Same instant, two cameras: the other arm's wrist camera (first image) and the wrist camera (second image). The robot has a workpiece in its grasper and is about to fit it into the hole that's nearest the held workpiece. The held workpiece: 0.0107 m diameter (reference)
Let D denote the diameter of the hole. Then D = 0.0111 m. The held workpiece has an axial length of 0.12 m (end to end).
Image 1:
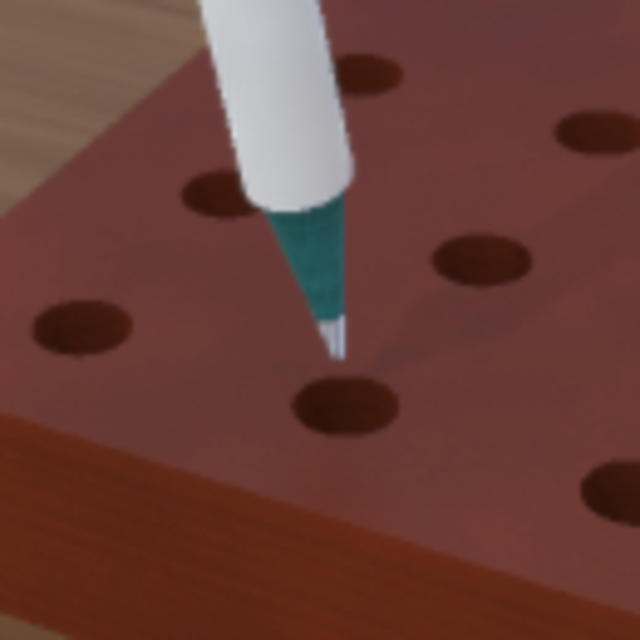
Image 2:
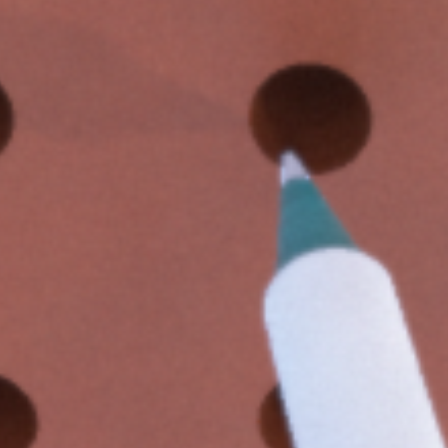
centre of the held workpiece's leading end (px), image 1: (339, 355)
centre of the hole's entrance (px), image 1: (345, 405)
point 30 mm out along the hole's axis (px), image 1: (346, 149)
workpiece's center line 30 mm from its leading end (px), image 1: (285, 120)
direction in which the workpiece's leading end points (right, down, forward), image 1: [0.24, 0.73, 0.64]
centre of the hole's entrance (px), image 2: (310, 119)
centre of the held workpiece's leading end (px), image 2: (288, 158)
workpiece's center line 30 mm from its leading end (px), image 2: (342, 352)
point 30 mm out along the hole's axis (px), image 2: (296, 278)
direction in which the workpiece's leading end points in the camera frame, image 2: [-0.23, -0.56, 0.79]
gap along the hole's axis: 4.5 mm
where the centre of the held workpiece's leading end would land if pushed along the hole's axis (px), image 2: (290, 136)
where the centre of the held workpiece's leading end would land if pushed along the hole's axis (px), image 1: (339, 392)
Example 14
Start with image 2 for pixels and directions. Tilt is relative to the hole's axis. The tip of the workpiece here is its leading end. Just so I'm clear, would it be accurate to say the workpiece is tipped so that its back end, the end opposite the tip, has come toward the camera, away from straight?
No
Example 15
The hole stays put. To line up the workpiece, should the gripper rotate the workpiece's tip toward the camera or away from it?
Rotate the tip 4.3° away from the camera.
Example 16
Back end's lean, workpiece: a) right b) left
a
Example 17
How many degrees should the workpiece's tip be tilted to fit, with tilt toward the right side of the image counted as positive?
11.1°
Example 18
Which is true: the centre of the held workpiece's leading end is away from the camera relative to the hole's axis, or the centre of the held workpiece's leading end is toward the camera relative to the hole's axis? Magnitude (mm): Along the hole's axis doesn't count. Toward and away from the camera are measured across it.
away, 1.9 mm
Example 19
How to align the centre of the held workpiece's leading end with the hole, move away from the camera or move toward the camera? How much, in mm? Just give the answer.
toward, 1.9 mm
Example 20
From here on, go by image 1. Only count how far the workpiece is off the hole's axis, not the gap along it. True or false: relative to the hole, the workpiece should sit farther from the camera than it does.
False
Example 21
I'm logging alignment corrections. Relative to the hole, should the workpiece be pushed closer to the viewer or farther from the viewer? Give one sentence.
It should be pushed closer to the viewer.
